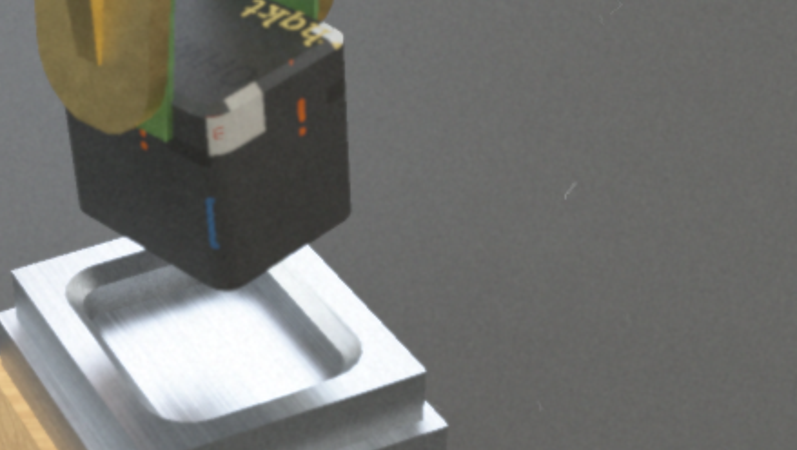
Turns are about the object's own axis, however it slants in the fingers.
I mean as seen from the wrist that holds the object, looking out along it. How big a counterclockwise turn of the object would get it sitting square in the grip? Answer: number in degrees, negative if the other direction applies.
5
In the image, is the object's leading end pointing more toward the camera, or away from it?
away
